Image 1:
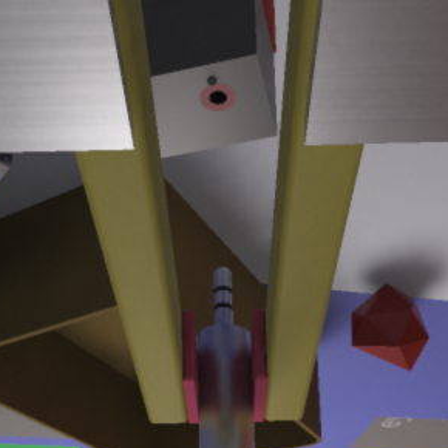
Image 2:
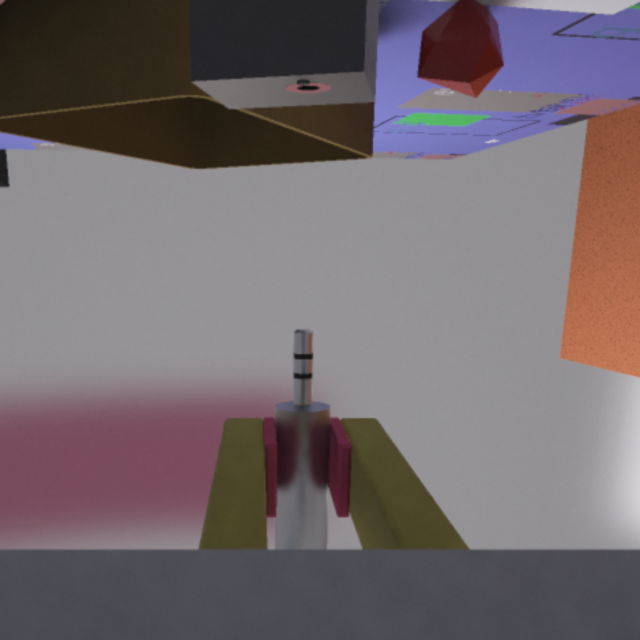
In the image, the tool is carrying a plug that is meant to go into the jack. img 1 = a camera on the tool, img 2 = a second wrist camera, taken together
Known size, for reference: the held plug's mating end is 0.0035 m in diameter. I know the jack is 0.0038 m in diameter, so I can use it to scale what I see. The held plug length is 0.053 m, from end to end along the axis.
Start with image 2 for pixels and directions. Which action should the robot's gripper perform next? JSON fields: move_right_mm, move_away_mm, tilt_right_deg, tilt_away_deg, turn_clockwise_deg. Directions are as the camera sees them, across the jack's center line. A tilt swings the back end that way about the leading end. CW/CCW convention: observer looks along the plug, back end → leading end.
{"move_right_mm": 0.1, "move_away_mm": 0.0, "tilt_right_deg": 0, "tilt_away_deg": 0, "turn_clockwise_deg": 0}
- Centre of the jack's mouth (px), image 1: (218, 97)
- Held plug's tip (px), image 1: (222, 270)
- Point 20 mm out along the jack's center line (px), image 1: (220, 183)
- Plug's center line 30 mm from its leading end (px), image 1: (226, 416)
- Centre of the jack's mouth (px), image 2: (308, 87)
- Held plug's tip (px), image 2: (303, 329)
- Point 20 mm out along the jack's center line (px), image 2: (306, 216)
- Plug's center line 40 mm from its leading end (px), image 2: (300, 537)
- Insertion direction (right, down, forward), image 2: [0.00, -0.96, -0.27]
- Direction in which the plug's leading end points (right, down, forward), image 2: [0.00, -0.96, -0.26]
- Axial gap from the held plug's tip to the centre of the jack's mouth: 39.1 mm
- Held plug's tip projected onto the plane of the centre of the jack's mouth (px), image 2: (307, 87)
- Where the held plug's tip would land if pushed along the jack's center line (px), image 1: (217, 97)
